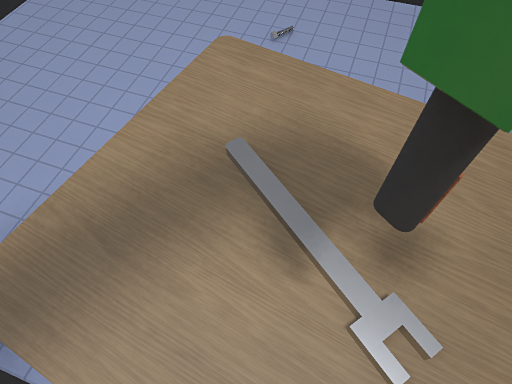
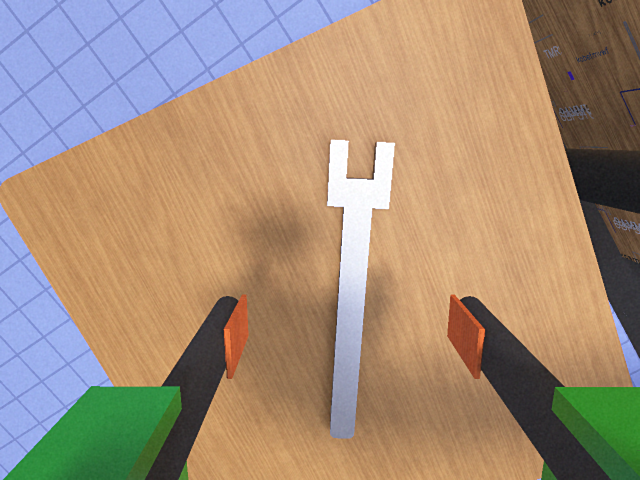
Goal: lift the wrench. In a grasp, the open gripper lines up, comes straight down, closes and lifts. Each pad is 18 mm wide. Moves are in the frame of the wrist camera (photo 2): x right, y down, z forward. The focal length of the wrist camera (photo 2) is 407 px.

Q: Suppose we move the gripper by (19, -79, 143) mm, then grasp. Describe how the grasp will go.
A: It swings in the fingers, since they grip too far from its center of mass.

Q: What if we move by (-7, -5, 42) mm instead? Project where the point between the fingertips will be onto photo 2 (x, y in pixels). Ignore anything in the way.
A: (327, 289)

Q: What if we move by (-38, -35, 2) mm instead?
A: (252, 227)

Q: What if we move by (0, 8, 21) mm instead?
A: (344, 325)

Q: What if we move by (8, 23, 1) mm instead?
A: (368, 373)
